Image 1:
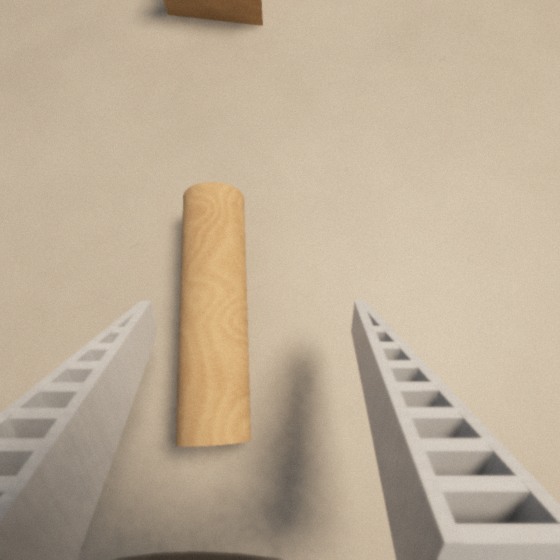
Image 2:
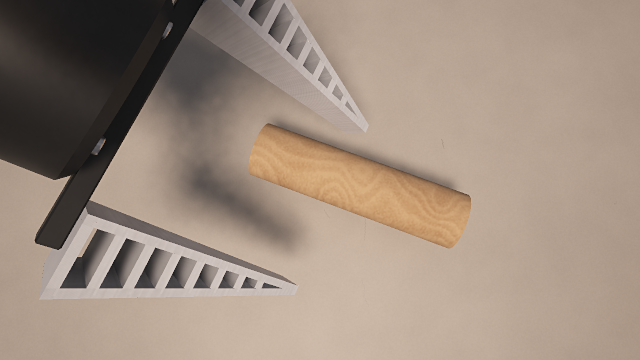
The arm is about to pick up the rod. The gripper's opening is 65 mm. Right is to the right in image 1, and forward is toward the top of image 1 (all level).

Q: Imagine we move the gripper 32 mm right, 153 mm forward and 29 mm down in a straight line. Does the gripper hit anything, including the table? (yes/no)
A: yes
